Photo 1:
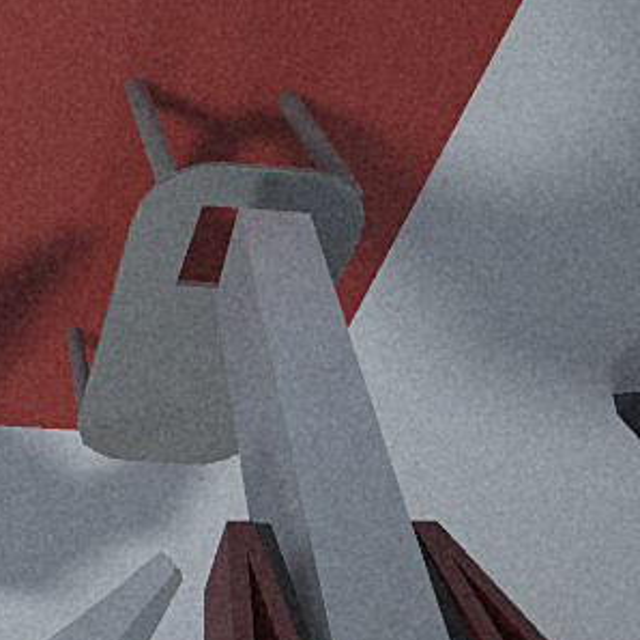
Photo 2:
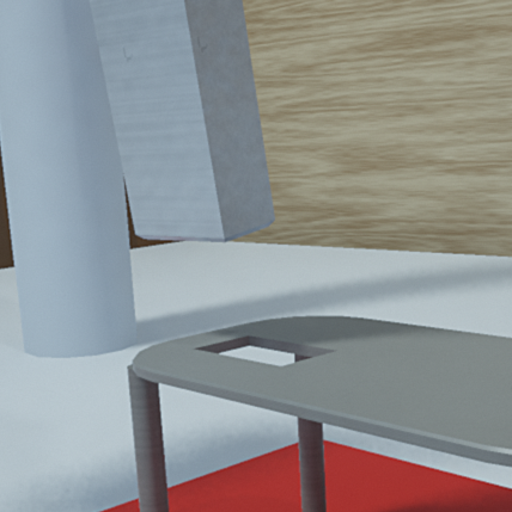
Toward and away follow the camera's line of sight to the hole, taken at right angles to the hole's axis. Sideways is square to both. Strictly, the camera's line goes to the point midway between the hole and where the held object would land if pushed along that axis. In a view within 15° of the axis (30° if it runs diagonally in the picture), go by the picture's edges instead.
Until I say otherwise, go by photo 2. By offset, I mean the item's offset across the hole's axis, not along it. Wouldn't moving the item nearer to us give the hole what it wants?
Yes
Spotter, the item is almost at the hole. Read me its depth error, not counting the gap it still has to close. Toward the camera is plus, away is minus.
-9.6 mm
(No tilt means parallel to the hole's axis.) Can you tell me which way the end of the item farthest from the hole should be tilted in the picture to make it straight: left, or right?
Right
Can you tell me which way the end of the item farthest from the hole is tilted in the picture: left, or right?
Left
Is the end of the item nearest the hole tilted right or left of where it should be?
right
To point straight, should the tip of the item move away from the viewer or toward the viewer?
toward
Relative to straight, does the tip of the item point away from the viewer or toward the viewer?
away
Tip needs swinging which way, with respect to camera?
Toward the camera.
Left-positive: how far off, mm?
8.5 mm
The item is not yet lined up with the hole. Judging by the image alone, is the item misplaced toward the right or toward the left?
Toward the left
